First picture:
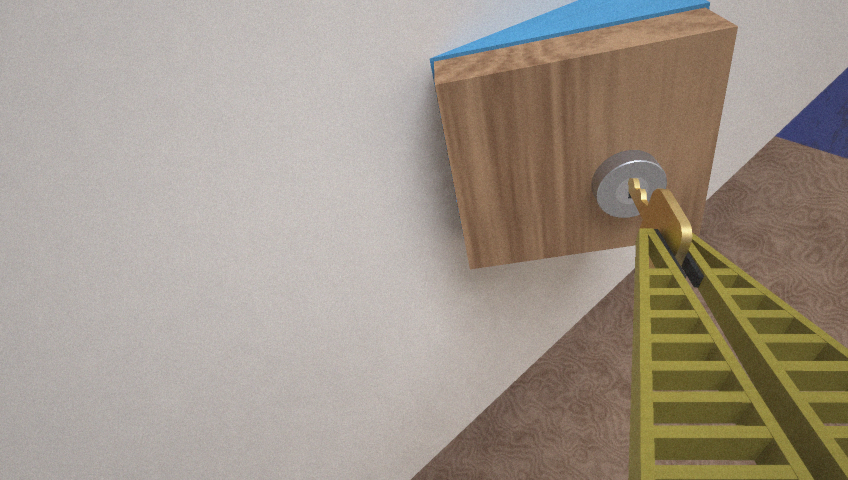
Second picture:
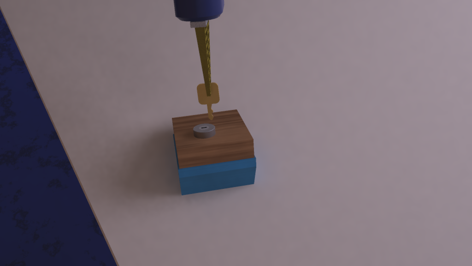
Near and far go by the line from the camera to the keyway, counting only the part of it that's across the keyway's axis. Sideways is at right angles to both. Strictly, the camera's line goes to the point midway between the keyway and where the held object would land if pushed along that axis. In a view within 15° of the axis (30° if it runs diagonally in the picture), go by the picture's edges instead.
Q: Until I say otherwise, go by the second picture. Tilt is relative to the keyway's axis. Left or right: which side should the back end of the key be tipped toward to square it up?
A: Right

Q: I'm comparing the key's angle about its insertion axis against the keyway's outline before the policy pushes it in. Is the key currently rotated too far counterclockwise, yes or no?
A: No.

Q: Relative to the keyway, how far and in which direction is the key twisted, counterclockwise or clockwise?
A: It's twisted 11° clockwise.

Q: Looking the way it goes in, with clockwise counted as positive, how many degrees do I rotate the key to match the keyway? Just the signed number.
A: -11

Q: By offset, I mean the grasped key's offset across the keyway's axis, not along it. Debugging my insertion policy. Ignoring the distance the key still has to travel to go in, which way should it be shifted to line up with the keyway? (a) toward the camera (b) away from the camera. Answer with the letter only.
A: a

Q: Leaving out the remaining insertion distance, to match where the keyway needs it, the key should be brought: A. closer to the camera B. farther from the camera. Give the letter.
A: A

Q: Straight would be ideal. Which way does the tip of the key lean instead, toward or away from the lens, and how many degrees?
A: Toward the lens, 2°

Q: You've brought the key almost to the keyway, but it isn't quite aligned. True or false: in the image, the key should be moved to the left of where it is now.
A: True

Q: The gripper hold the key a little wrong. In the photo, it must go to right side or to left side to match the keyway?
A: Left side

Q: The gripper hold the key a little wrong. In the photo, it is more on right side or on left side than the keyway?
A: Right side
